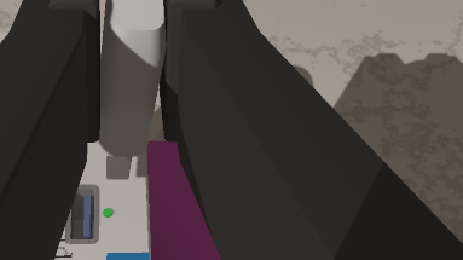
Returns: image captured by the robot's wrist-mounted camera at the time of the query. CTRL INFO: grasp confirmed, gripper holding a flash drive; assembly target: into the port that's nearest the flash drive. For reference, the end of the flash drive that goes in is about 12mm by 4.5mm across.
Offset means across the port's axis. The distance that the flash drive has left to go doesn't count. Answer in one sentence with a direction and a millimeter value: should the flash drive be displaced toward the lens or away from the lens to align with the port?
It should be displaced 9 mm toward the lens.

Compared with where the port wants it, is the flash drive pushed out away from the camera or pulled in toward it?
Pushed out

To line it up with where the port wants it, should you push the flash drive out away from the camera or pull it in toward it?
Pull in

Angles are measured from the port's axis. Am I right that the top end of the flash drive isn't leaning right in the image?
No

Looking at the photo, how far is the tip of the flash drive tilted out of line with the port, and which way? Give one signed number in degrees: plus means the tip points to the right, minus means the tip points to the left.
-3.4°

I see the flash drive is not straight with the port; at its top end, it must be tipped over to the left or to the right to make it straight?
It must be tipped to the left.

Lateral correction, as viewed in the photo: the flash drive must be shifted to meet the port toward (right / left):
Left

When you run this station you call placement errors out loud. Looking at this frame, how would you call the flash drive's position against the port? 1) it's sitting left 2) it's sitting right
2

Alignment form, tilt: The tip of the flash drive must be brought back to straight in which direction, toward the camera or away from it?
The tip must be brought back 7.8° toward the camera.
